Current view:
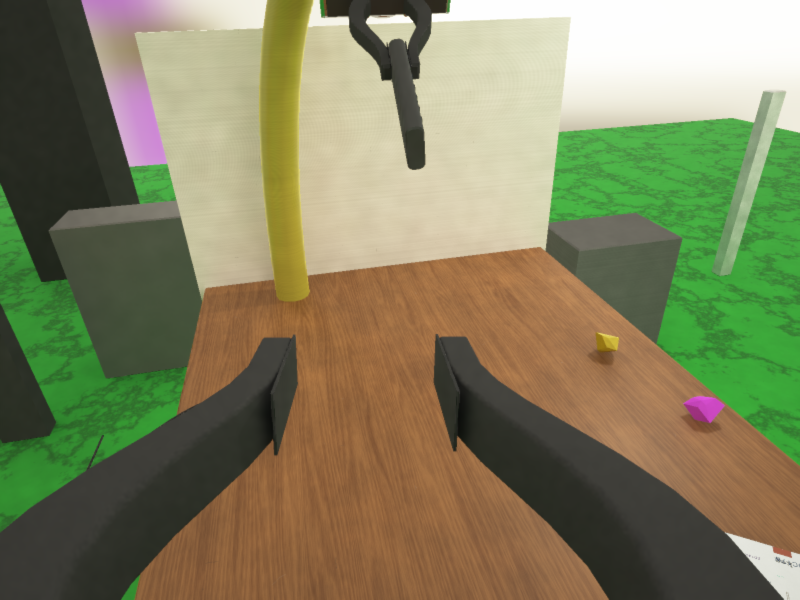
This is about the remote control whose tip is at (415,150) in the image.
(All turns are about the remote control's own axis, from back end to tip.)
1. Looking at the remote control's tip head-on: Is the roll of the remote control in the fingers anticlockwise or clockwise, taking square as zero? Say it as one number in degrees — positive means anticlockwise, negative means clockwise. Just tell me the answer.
5
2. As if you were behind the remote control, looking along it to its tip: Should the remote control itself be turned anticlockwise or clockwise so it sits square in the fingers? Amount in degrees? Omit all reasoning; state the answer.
Anticlockwise, 5°
